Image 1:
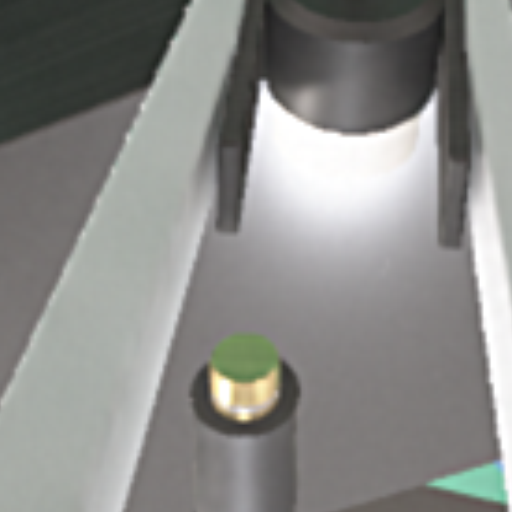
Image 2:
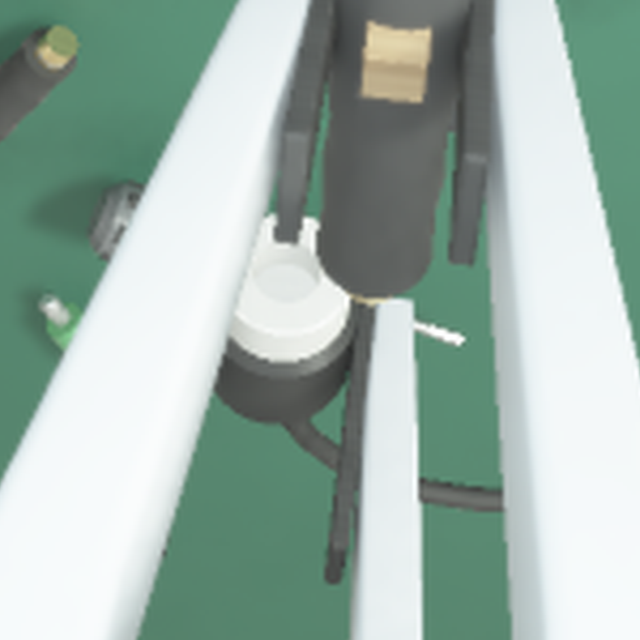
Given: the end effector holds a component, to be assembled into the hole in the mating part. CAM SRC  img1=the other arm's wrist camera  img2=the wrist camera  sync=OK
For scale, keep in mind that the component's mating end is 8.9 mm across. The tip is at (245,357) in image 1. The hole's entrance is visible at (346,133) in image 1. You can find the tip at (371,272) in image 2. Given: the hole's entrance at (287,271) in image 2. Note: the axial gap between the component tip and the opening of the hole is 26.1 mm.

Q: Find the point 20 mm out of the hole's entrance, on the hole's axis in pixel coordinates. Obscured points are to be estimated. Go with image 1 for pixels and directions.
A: (337,249)

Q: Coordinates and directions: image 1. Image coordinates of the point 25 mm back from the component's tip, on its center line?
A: (245,488)

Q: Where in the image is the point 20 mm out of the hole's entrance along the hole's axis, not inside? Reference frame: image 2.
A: (296,188)

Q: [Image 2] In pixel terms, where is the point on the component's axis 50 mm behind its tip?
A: (401,12)

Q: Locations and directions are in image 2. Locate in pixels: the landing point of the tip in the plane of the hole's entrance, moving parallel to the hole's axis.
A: (353,378)

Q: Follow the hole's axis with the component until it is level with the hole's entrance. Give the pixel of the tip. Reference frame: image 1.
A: (250,203)

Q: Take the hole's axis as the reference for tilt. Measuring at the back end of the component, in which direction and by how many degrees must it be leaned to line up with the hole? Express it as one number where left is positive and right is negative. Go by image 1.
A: +2°

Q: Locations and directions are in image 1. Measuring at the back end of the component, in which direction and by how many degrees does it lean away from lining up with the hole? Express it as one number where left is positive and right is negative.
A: -2°

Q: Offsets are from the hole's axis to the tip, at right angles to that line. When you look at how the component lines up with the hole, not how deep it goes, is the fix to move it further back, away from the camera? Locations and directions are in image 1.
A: Yes

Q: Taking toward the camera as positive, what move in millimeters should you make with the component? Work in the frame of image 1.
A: -13.8 mm

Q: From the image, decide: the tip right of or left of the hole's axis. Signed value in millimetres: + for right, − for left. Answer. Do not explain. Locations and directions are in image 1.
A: -11.4
